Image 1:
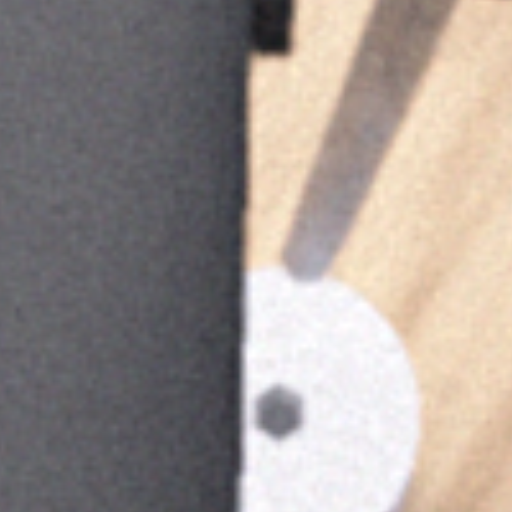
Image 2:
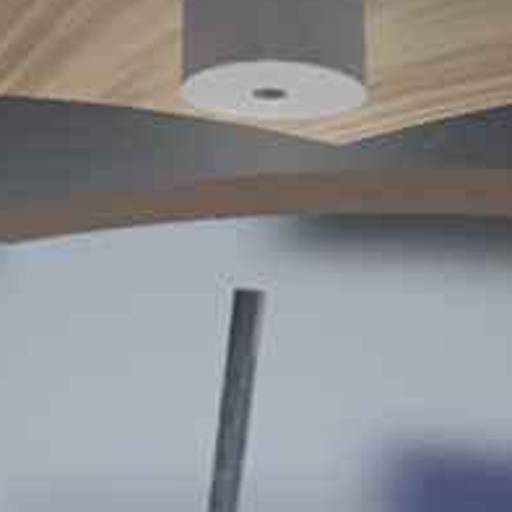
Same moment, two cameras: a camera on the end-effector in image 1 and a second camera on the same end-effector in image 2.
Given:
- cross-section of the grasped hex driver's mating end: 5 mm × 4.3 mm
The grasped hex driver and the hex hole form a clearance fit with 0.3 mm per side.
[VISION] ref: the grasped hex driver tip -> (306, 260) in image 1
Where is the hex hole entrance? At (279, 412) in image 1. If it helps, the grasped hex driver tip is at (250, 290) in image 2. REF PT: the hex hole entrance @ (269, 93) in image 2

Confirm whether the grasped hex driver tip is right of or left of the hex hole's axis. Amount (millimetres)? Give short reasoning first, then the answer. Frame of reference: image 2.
Tip at (250, 290), hex hole at (269, 93)
Gap along the axis ≈ 30.9 mm
Pushed straight in, it lands at (251, 102)
Its miss has a component of 17.9 px left
Scale that way ≈ 6.61 px/mm
Offset = 17.9 / 6.61 = 2.7 mm
So: 2.7 mm left
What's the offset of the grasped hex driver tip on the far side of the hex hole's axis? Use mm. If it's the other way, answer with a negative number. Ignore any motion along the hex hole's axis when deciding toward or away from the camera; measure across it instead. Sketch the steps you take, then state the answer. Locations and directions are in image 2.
Image 2: tip at (250, 290), hex hole at (269, 93)
Image 1: tip at (306, 260), hex hole at (279, 412)
Let g be the gap along the axis, d the offset away from image 2's camera, and s the offset to the right in image 2
s ≈ -2.7 mm
In image 2 it looks 30.6 mm out along the axis: 0.94 g + 0.33 d = 30.6
In image 1 it looks 12.1 mm out along the axis: 0.25 g + 0.97 d - 0.07 s = 12.1
Solving: g = 31.1 mm, d = 4.3 mm
So: 4.3
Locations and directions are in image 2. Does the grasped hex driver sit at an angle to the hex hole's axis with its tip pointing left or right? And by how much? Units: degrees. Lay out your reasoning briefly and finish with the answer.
Tip at (250, 290)
30 mm back along its center line: (226, 480)
If it were straight, that would be at (246, 479)
The difference has a component of 19.0 px left
At about 6.34 px/mm, that's 19.0 / 6.34 = 3.0 mm
Its back end leans asin(3.0 / 30) = 6° that way, so its tip points right
So: 6 degrees right
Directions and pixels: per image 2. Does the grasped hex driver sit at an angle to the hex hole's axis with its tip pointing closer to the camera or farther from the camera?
farther
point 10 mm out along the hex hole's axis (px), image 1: (278, 383)
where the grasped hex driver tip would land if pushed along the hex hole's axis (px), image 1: (303, 363)
